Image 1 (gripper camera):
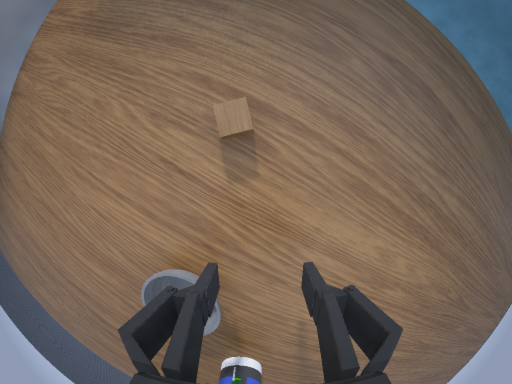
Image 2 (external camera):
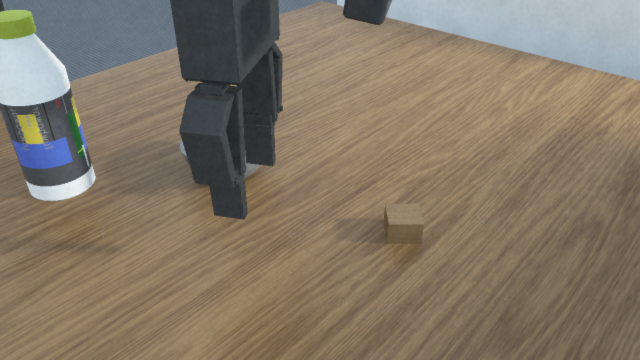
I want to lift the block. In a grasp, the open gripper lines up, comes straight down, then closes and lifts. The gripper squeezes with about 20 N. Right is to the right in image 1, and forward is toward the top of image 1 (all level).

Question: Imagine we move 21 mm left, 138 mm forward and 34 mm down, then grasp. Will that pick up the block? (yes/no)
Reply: yes

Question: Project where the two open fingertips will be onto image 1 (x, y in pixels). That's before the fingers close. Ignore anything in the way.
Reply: [198, 101] and [274, 98]
